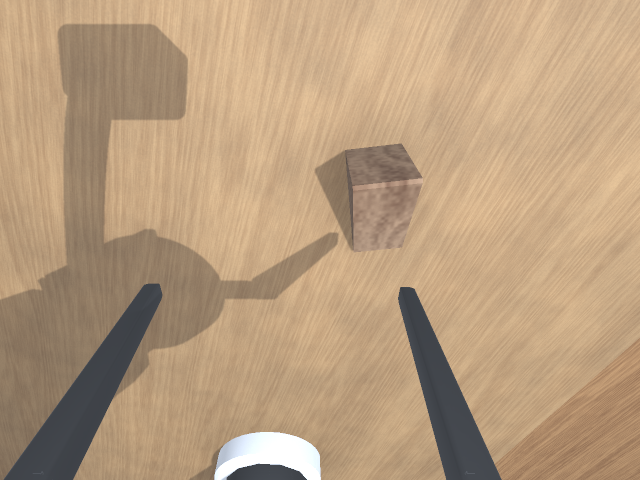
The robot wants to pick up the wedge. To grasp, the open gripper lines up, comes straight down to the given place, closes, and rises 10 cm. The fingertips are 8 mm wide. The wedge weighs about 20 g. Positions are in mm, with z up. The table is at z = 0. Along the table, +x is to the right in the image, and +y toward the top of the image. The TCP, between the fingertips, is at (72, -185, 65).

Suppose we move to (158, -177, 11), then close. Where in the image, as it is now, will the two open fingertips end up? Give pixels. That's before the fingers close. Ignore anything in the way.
(378, 199) and (557, 202)

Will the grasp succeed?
No

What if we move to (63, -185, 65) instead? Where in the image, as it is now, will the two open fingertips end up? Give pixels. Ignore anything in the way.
(134, 290) and (372, 293)

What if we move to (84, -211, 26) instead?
(227, 275) and (401, 277)

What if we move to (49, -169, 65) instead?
(80, 253) and (337, 257)
